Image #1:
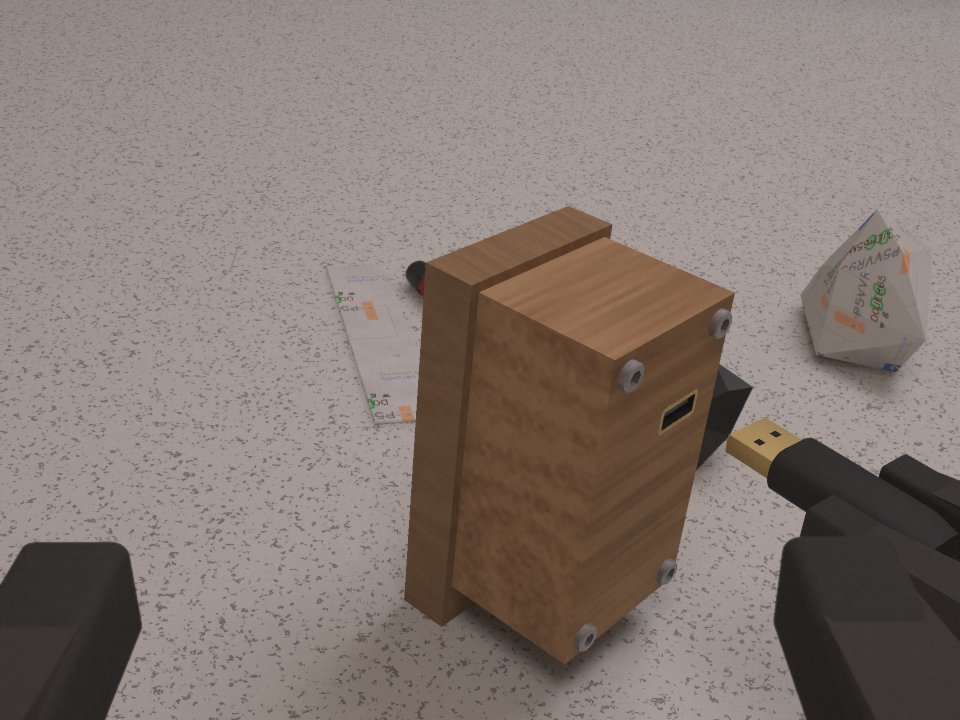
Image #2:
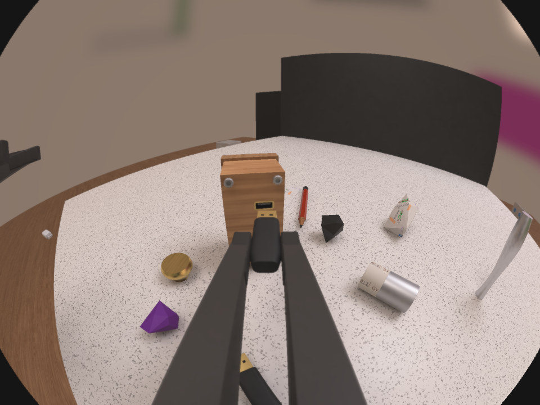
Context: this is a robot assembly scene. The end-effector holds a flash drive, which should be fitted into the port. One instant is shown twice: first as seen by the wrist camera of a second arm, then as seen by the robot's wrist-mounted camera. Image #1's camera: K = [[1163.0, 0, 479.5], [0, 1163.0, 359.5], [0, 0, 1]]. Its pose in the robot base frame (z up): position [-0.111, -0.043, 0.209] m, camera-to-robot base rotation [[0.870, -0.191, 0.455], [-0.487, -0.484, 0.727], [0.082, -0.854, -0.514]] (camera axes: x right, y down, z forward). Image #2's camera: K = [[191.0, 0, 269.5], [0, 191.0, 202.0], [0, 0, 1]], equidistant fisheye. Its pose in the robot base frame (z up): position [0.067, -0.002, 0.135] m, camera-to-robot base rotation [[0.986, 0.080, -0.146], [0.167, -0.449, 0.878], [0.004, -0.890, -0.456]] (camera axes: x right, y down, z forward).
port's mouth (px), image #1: (678, 411)
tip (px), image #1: (744, 433)
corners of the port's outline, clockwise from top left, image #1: (664, 413), (695, 392), (691, 410), (660, 431)
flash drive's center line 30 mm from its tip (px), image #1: (862, 507)
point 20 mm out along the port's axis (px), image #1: (756, 451)
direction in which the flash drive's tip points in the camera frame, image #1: [-0.62, -0.44, 0.65]
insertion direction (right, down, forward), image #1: [-0.74, -0.40, 0.55]
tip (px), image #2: (267, 213)
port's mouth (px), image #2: (264, 205)
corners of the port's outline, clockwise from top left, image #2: (255, 203), (272, 201), (272, 207), (255, 209)
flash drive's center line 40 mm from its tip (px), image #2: (265, 255)
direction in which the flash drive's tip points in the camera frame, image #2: [0.00, -0.45, 0.89]
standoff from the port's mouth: 16.6 mm
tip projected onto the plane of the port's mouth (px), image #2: (263, 201)
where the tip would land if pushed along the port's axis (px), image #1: (679, 401)
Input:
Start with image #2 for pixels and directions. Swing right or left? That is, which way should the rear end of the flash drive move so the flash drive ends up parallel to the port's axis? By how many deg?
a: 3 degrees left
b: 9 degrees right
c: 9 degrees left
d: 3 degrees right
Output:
b
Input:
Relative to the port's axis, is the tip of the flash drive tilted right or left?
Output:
right
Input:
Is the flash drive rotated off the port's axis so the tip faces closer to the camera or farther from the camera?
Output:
farther
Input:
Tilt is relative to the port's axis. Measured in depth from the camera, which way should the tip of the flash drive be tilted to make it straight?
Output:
Toward the camera
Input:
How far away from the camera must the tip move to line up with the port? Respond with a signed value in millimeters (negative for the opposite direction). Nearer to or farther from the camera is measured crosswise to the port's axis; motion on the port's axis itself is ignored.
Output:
3.0
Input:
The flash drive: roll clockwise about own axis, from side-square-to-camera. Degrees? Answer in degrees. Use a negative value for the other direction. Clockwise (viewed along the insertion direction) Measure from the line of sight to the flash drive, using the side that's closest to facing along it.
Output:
-3
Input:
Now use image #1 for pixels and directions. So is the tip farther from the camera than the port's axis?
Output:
no
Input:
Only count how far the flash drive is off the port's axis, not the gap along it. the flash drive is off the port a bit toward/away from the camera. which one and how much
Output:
toward, 1.9 mm
